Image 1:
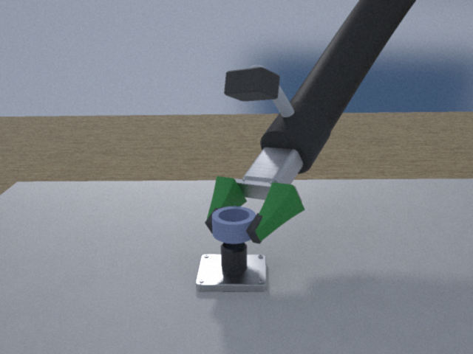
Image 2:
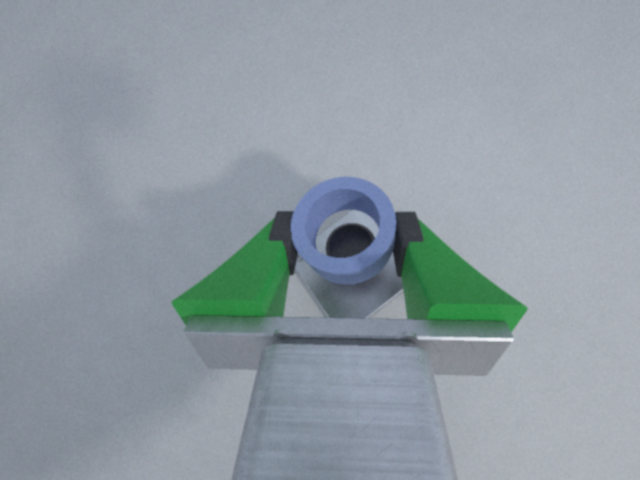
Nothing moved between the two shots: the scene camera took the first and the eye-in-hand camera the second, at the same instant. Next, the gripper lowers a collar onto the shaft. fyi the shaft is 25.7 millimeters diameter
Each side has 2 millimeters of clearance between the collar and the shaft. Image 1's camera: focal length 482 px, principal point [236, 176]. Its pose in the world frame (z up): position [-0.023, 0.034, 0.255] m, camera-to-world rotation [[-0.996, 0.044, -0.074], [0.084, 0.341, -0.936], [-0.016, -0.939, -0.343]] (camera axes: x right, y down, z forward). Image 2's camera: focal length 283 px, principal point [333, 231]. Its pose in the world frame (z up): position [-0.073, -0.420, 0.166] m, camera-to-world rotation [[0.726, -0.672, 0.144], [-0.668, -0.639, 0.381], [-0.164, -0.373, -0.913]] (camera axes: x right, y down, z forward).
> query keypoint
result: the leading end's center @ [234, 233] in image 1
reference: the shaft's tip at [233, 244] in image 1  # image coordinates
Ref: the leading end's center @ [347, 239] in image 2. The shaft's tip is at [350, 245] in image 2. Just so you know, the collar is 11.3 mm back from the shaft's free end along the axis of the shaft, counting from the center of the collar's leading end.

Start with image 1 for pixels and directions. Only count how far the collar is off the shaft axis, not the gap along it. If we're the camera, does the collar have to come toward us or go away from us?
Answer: toward us
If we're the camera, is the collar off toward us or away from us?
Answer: away from us
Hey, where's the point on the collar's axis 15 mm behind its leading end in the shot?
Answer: [234, 219]
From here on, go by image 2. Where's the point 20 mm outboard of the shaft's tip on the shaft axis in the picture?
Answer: [345, 229]
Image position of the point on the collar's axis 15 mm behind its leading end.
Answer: [343, 226]
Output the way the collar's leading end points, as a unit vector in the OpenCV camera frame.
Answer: [0.17, 0.37, 0.91]
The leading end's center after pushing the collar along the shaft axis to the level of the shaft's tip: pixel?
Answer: [350, 247]
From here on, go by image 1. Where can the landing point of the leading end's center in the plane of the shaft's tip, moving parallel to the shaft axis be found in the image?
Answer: [234, 244]
